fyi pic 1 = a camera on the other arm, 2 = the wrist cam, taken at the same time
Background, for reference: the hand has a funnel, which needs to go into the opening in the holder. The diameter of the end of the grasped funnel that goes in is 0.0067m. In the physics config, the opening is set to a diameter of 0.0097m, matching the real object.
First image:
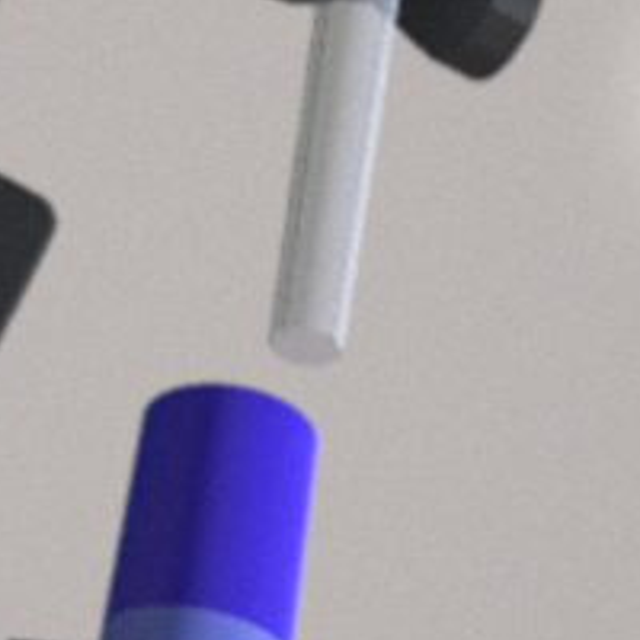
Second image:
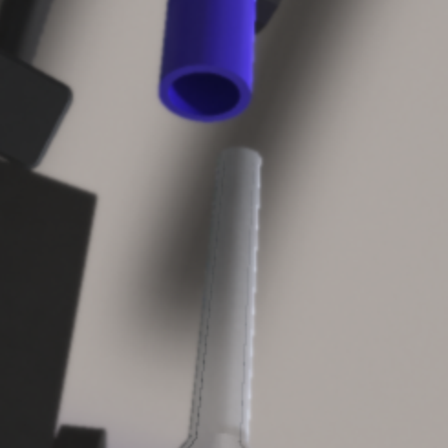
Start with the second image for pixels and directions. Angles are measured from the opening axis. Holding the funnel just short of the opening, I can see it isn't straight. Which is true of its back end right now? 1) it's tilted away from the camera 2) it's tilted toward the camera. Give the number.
1

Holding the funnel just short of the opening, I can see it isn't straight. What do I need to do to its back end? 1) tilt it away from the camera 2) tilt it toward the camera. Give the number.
2

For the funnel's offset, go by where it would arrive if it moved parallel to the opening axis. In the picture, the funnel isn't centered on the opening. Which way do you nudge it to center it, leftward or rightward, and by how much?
Leftward, 5 mm

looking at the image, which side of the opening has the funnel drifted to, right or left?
right
